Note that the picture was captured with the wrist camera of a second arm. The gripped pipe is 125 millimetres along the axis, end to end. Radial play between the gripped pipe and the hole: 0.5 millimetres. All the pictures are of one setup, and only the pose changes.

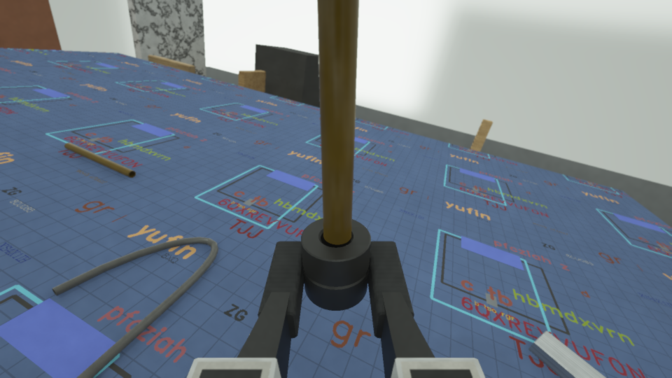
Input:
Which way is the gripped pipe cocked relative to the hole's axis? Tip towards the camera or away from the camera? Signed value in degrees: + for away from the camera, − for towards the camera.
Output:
0
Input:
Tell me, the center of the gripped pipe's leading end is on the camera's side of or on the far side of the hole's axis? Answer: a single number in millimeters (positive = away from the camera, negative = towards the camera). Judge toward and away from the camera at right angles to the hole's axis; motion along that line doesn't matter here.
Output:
0.1
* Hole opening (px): (336, 235)
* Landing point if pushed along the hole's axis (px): (337, 235)

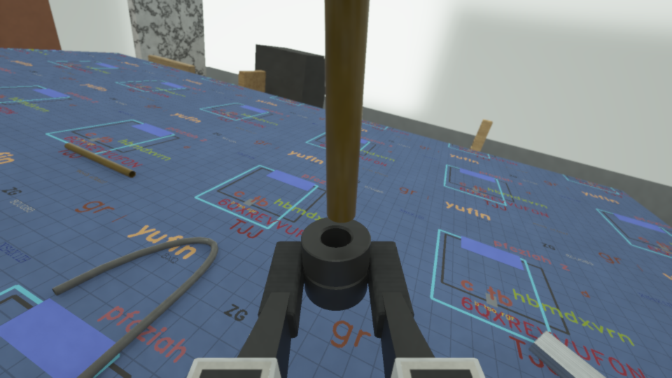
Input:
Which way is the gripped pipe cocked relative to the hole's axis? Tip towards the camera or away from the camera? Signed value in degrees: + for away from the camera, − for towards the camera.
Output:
6
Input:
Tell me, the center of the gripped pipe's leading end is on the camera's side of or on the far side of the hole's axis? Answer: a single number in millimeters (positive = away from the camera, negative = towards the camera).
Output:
0.5
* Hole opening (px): (336, 235)
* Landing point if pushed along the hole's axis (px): (340, 235)

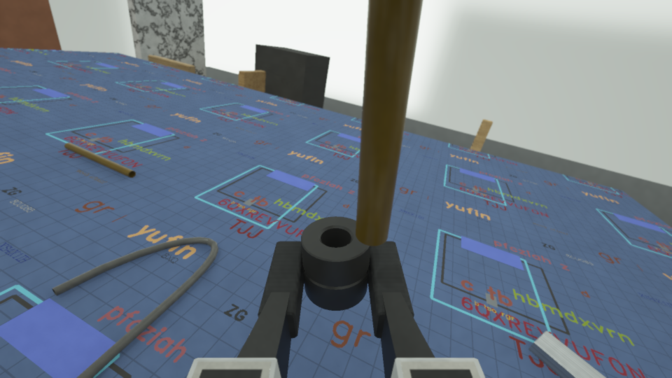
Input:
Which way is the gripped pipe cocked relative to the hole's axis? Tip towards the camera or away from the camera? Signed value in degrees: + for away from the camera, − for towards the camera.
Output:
7
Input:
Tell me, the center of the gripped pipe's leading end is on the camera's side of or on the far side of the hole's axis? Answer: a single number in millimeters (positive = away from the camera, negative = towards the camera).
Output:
-8.8
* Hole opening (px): (336, 235)
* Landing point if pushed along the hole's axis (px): (369, 255)

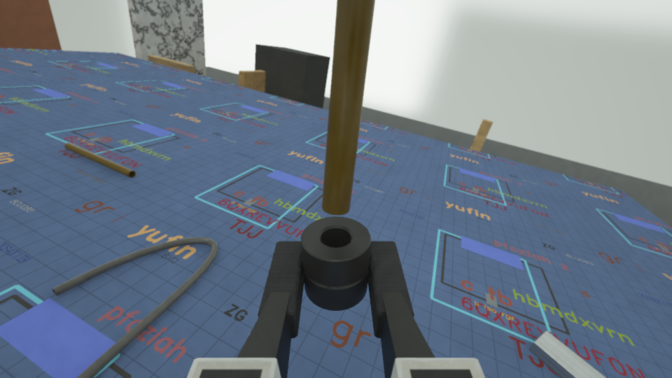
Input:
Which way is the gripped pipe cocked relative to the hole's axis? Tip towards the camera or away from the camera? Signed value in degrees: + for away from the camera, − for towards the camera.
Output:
-3
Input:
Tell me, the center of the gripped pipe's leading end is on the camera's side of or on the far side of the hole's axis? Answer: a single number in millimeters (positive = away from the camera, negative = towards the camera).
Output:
3.9
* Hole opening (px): (336, 235)
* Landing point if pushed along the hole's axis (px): (335, 228)

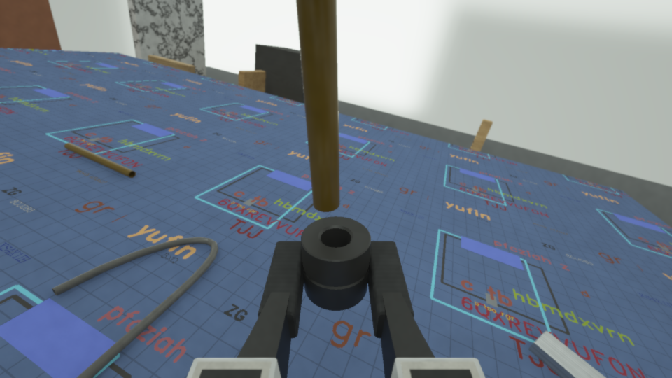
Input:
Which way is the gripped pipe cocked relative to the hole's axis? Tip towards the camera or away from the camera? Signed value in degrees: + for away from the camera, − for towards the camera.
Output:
6
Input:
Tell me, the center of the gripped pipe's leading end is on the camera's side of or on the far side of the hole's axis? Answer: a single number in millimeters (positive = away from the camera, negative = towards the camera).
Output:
8.7
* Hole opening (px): (336, 235)
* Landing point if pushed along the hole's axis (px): (326, 220)

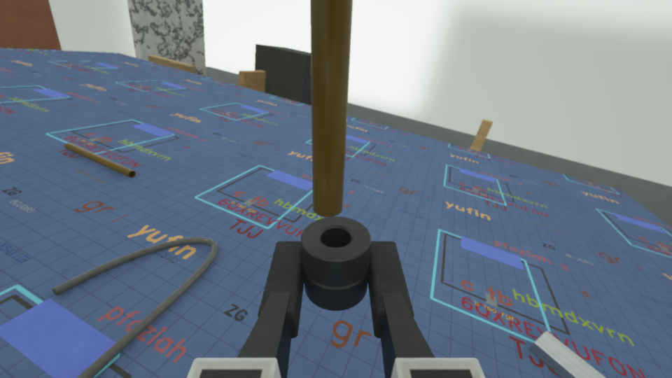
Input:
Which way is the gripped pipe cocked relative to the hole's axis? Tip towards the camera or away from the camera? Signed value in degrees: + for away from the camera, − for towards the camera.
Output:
1
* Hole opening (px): (336, 235)
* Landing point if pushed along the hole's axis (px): (328, 235)

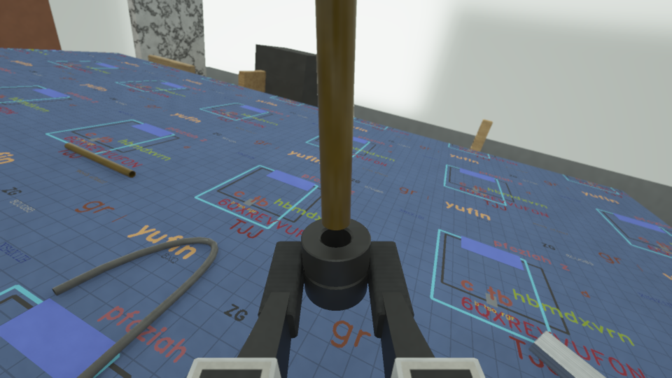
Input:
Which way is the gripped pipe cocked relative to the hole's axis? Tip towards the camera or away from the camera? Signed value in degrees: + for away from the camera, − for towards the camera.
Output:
0
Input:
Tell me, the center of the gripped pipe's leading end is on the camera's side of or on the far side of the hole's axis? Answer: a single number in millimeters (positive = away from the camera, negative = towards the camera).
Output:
0.0
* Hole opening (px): (336, 235)
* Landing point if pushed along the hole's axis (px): (336, 235)

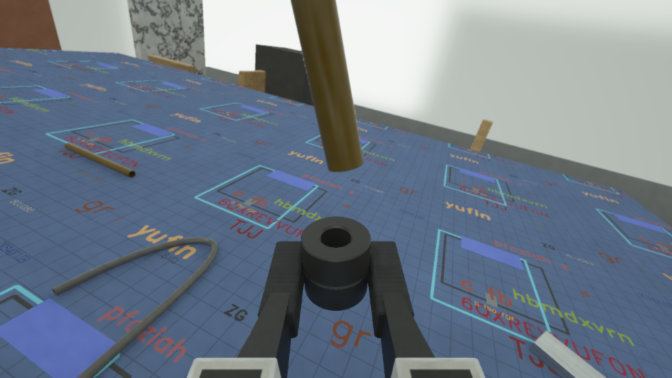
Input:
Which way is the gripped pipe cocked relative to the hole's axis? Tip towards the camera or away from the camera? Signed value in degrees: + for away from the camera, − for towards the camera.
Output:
-6
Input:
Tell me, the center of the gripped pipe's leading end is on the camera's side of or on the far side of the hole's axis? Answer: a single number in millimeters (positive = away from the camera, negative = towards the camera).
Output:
-8.0
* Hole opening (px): (336, 235)
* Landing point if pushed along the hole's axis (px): (344, 252)
